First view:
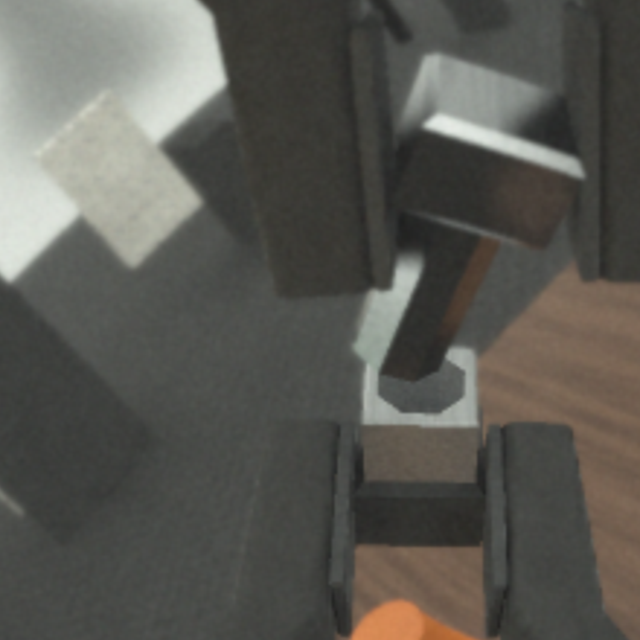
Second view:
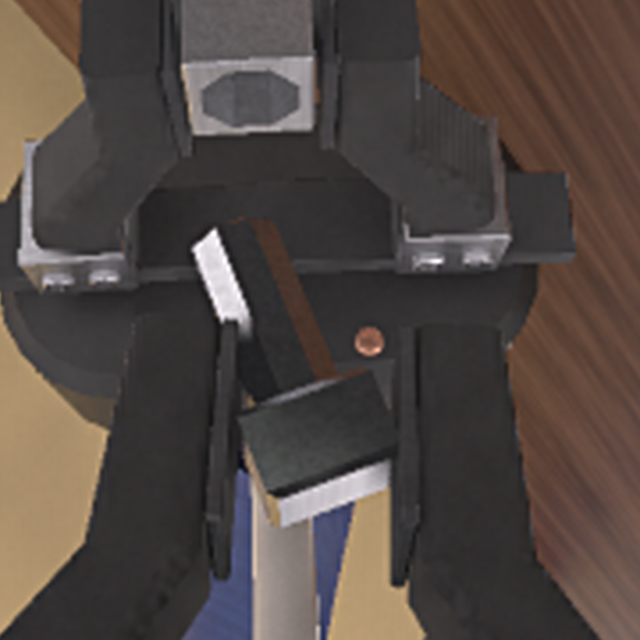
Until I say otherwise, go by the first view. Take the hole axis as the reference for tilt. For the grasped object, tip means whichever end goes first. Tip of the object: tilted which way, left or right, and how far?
18° to the left

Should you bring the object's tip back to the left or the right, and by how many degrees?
The right, 18°

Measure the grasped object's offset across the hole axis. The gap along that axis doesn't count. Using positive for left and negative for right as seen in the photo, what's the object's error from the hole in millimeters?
+2.9 mm

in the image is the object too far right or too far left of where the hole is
too far left

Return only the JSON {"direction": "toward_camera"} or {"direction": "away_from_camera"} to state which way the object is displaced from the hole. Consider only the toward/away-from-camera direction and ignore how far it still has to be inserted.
{"direction": "toward_camera"}

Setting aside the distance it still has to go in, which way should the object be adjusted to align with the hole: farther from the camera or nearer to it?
Farther
